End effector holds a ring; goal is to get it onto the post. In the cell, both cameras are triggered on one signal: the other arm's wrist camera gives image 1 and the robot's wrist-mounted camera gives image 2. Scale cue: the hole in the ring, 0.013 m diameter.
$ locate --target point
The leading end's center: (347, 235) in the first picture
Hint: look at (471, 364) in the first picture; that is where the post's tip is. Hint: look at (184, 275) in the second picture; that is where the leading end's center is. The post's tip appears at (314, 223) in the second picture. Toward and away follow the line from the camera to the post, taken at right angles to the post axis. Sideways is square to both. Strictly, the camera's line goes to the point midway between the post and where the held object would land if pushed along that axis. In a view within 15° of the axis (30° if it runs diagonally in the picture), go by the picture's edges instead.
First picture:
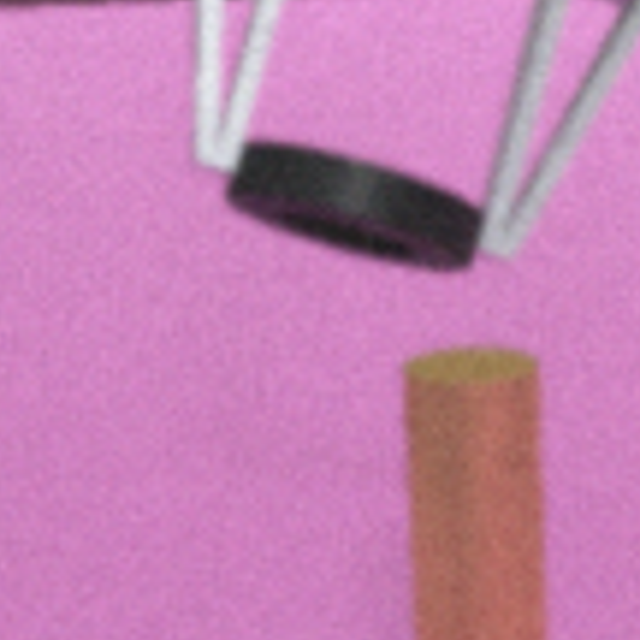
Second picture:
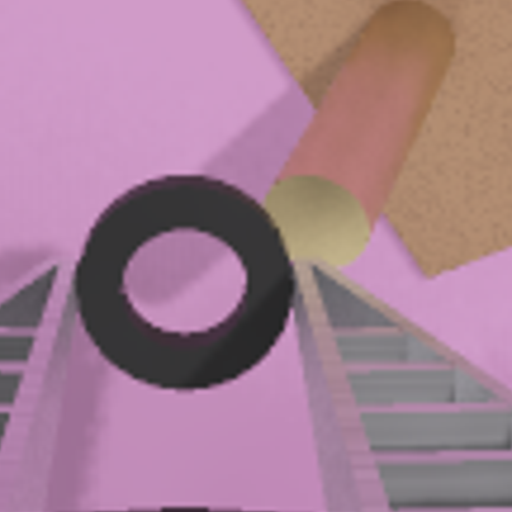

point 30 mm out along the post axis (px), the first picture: (458, 28)
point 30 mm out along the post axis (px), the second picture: (224, 391)
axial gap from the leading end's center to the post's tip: 12.6 mm
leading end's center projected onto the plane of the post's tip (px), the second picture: (224, 212)
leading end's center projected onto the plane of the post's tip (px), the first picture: (354, 375)
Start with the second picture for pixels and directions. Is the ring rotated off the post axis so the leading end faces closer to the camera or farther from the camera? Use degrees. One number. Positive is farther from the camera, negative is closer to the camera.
25.9
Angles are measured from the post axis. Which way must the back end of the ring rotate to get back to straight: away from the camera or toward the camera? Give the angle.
Away from the camera, 25.9°
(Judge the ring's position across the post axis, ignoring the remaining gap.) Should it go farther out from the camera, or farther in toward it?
Farther in toward the camera, 5.1 mm.
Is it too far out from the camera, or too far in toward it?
Too far out from the camera, 5.1 mm.
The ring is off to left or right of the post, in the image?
Left
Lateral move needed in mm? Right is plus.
9.3 mm
